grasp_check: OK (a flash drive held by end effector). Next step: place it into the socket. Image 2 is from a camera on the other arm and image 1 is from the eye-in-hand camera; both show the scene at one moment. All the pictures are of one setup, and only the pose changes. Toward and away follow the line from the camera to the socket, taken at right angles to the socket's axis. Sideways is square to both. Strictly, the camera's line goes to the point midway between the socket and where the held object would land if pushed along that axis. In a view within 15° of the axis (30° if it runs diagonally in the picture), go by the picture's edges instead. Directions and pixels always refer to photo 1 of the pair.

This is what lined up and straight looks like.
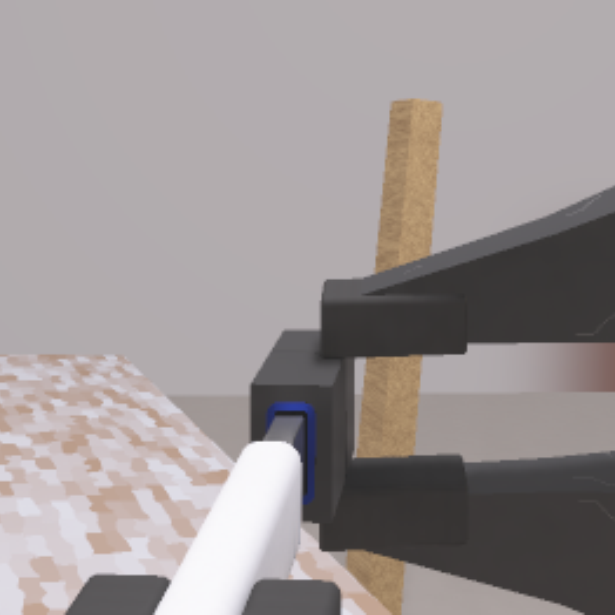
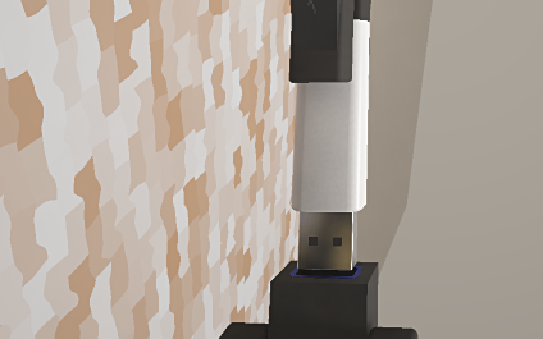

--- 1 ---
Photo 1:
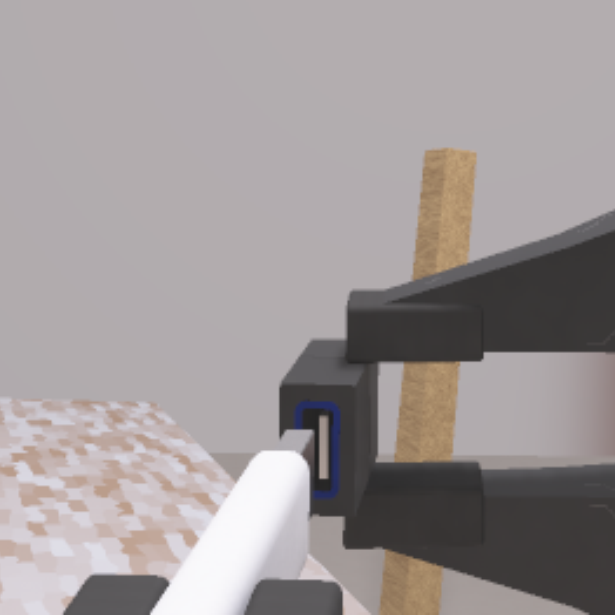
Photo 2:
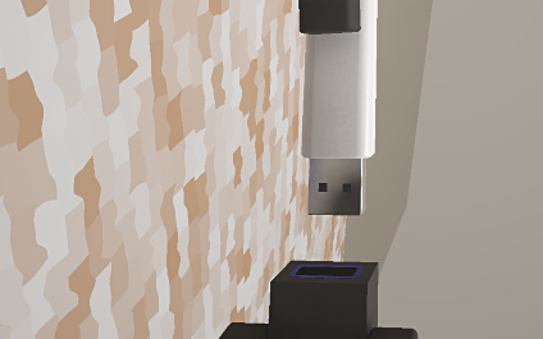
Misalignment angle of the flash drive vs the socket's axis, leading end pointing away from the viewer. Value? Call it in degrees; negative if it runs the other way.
0
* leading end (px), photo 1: [299, 470]
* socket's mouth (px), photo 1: [316, 449]
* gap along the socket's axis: 11.9 mm

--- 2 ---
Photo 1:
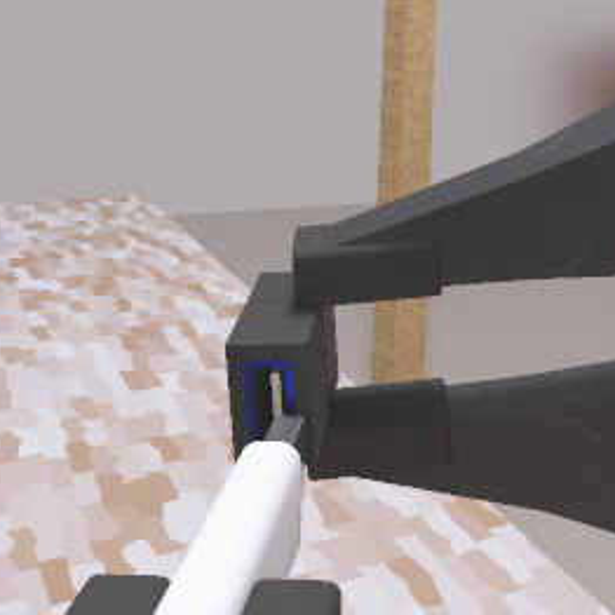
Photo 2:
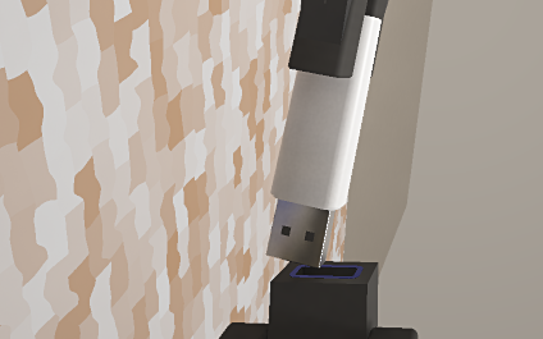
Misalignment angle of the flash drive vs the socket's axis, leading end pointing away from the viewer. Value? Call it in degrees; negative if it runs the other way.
+10
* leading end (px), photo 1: [289, 456]
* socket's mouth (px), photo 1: [270, 406]
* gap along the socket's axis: 3.4 mm

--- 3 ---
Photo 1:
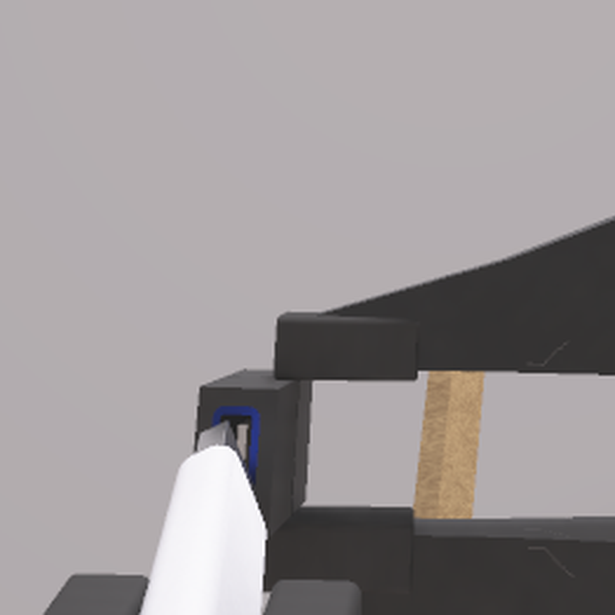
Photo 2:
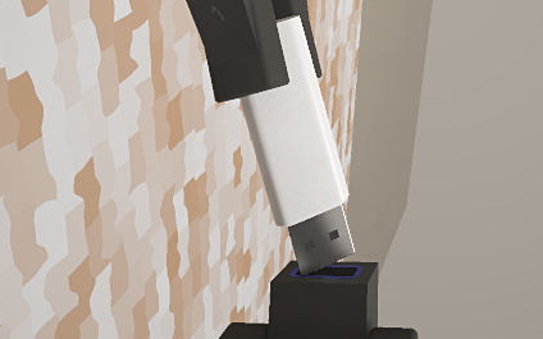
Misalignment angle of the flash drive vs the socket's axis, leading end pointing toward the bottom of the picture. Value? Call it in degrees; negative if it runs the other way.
-14
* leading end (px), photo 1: [228, 463]
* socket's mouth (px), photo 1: [233, 460]
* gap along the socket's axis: 2.2 mm
